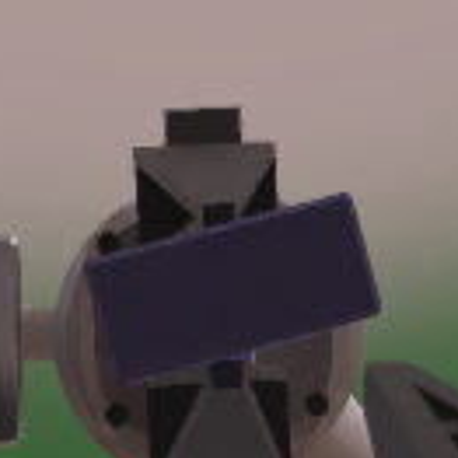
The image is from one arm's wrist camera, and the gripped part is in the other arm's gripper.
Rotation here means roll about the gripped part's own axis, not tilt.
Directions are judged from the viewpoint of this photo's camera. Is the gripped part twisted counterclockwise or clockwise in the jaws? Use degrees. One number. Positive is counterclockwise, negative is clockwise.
12.3
